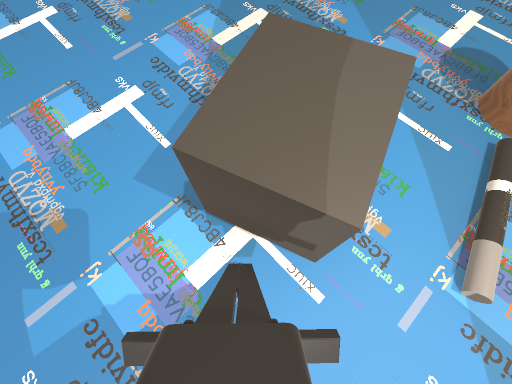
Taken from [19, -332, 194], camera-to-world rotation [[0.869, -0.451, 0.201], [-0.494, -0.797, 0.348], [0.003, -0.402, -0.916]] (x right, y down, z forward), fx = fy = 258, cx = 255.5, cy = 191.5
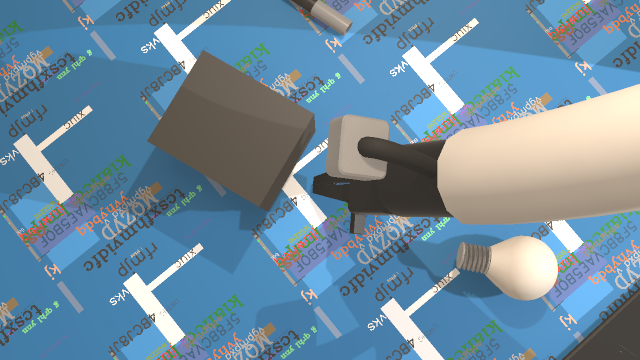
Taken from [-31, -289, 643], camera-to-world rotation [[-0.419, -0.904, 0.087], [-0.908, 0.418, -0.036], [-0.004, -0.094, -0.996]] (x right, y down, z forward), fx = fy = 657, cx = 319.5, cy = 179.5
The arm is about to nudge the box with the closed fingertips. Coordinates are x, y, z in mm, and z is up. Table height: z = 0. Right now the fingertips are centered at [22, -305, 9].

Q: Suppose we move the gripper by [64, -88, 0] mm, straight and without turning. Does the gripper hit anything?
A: No

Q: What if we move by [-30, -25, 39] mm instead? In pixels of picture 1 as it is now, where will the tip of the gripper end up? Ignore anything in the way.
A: [207, 332]

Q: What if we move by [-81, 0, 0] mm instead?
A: [126, 333]
